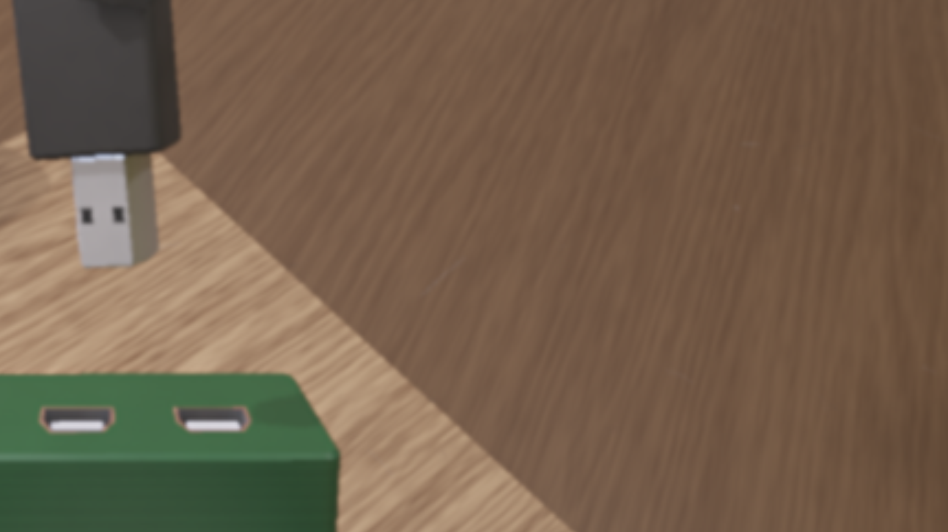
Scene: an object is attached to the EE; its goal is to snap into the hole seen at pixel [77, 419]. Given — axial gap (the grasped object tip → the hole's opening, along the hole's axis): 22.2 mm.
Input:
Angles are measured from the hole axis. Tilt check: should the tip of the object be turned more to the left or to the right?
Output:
left

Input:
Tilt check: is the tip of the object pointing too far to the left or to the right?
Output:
right

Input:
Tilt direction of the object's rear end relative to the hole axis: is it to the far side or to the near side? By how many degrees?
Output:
near side, 1°

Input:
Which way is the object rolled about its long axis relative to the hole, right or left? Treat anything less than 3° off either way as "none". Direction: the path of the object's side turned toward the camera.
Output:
left

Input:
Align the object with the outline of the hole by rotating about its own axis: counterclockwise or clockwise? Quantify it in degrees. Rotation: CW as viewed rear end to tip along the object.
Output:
counterclockwise, 17°

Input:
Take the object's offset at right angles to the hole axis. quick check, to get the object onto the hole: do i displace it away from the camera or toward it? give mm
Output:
away from the camera, 10.1 mm

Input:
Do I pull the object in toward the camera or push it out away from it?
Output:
Push it out away from the camera, 10.1 mm.
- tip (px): (117, 260)
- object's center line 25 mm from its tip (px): (95, 29)
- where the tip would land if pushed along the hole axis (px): (117, 449)
